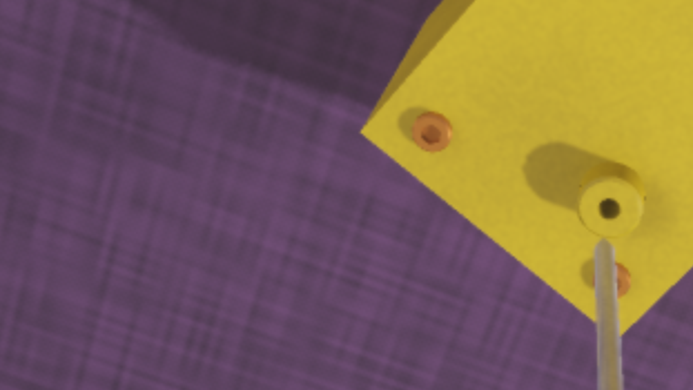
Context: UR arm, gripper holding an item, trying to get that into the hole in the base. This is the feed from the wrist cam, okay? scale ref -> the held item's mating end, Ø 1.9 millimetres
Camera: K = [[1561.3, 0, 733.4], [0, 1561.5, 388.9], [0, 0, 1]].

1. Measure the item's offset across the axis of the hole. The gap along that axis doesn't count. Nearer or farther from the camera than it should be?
nearer
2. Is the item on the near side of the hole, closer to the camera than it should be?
Yes
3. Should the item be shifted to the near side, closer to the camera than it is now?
No
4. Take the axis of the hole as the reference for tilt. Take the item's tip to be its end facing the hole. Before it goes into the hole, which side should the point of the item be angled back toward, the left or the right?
It should be angled back toward the right.
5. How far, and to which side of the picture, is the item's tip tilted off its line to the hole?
5° to the left
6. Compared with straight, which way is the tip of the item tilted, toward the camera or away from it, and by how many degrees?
Away from the camera, 2°
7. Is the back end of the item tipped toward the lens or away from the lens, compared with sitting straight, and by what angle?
Toward the lens, 2°
